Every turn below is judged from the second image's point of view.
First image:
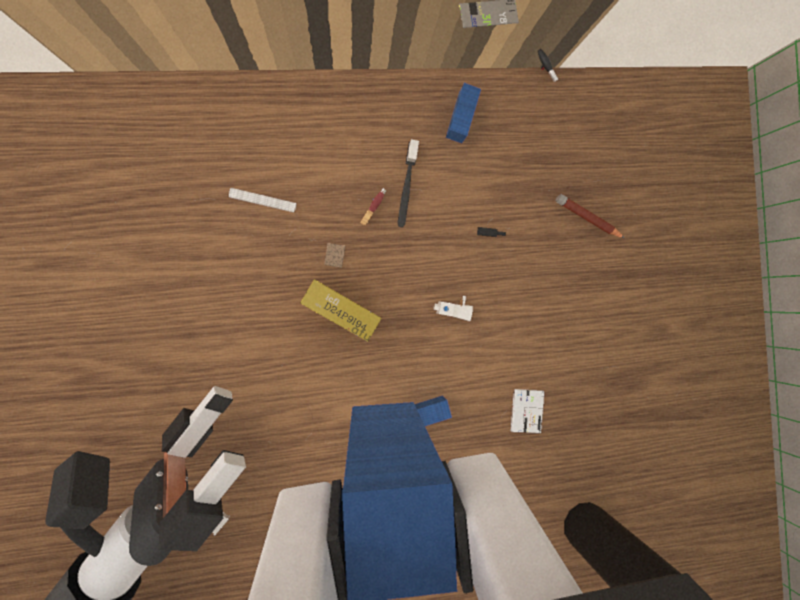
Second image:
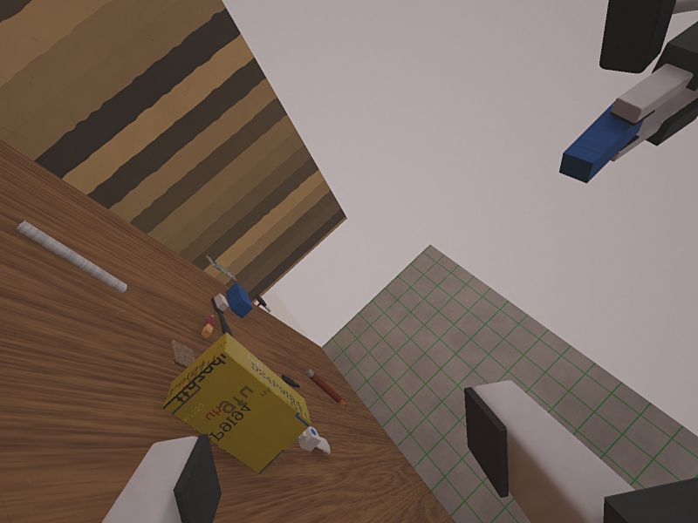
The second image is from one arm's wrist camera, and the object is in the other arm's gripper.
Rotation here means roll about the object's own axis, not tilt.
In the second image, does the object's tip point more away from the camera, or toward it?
toward
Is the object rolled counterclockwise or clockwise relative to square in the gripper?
counterclockwise
